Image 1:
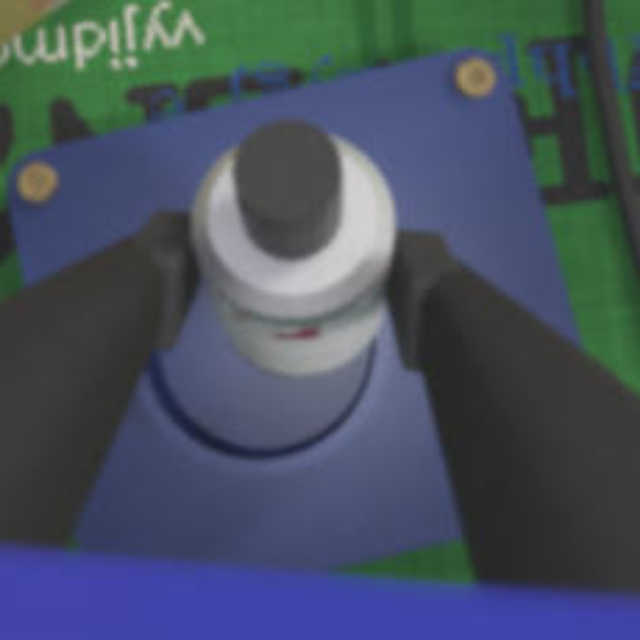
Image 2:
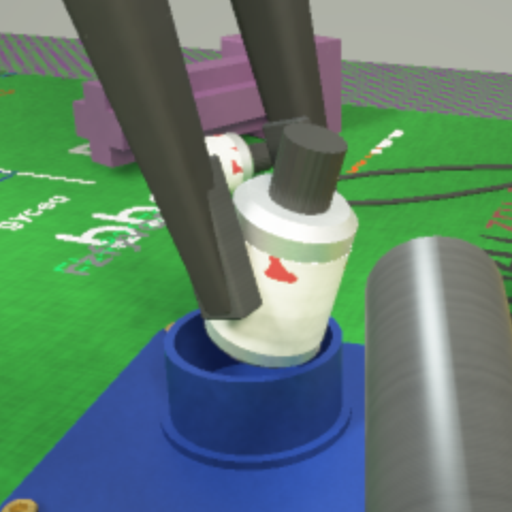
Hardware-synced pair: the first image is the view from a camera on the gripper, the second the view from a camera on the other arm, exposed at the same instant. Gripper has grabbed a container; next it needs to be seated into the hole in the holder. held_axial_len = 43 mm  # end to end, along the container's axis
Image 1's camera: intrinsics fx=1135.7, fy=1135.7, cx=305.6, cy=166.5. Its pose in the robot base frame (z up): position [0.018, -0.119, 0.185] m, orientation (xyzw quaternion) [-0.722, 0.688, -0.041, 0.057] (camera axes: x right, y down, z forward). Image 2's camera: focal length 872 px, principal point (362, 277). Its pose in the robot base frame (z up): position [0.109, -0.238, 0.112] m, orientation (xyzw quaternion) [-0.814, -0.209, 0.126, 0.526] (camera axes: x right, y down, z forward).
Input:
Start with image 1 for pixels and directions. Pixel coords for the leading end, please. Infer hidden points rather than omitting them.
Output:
(300, 299)

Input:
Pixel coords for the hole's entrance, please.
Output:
(258, 340)

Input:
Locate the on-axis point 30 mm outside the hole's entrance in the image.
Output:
(242, 343)

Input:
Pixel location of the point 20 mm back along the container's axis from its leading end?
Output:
(295, 248)

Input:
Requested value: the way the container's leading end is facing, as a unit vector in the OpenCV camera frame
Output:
[0.03, 0.41, 0.91]

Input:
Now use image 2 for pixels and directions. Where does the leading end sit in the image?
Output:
(261, 337)

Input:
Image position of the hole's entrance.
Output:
(254, 336)

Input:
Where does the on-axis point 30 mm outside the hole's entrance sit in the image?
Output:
(248, 196)

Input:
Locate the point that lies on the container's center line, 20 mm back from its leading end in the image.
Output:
(284, 251)

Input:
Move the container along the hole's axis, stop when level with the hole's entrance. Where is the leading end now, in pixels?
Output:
(262, 354)

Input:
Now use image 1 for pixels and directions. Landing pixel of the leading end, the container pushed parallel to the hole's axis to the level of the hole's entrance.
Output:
(301, 300)

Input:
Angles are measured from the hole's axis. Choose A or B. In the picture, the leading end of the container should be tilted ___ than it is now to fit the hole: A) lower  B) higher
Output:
B

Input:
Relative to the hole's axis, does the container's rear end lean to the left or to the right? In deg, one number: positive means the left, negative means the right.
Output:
+1

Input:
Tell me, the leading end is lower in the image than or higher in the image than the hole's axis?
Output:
higher

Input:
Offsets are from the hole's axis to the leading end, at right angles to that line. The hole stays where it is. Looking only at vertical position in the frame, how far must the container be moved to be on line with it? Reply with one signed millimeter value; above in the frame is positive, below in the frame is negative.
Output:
-6 mm

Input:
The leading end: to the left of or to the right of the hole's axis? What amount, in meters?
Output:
right, 0.006 m

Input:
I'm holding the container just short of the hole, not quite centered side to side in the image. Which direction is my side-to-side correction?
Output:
Leftward.
